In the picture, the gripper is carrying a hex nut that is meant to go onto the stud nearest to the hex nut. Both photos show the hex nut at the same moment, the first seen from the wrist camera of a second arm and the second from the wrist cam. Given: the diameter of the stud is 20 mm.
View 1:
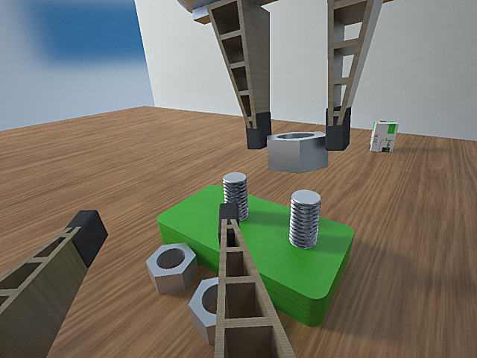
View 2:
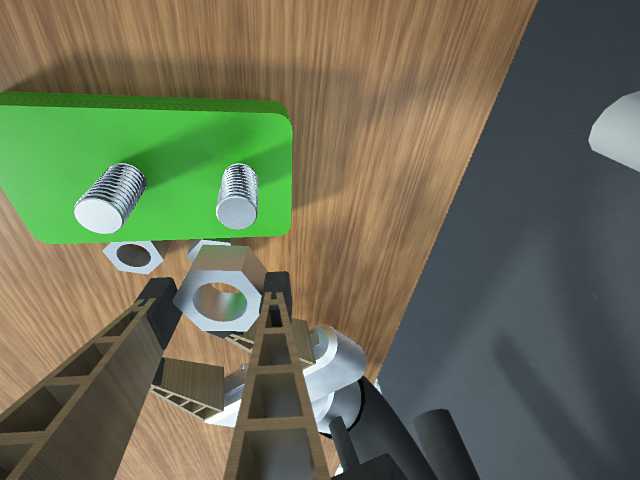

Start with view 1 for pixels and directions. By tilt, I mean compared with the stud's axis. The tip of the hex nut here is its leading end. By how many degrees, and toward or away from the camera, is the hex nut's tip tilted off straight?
8 degrees, toward the camera.
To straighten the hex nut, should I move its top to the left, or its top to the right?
Top to the right
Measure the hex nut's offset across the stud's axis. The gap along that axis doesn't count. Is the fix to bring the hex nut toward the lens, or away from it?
Away from the lens, 12.1 mm.
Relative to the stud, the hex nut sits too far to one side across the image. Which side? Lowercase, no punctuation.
left
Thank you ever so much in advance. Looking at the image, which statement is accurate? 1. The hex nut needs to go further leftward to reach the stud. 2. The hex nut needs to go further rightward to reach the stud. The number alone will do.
2
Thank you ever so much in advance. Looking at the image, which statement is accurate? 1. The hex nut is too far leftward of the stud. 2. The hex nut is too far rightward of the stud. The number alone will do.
1
